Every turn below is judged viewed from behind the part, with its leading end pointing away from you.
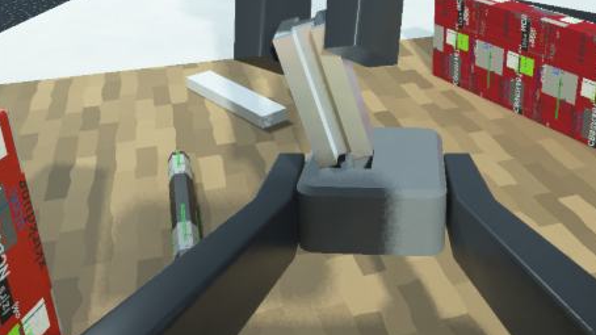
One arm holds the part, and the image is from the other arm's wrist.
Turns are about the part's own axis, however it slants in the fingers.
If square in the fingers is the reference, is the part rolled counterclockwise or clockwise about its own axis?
counterclockwise
